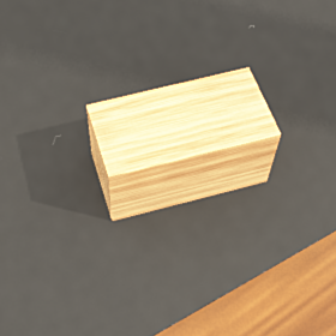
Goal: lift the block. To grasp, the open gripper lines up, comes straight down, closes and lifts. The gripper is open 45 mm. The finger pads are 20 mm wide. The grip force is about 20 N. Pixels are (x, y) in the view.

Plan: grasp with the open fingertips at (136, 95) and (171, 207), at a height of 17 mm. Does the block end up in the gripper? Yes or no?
Yes
